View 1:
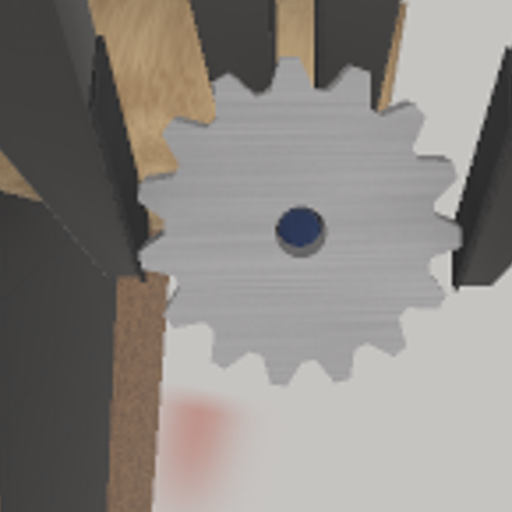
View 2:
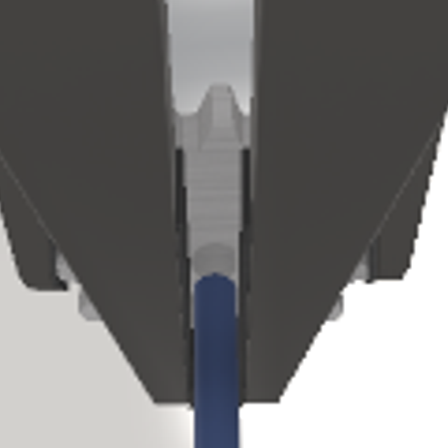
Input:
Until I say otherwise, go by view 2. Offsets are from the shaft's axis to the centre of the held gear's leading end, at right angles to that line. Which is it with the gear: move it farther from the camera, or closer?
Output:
Move it farther from the camera, 1.6 mm.
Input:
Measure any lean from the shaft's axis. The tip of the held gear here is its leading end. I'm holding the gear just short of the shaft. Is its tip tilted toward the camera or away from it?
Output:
Toward the camera.
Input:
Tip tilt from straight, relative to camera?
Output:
4° toward the camera.
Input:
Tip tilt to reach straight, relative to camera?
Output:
4° away from the camera.
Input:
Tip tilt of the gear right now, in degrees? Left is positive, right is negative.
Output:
-2°
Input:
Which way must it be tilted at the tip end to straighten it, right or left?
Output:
left
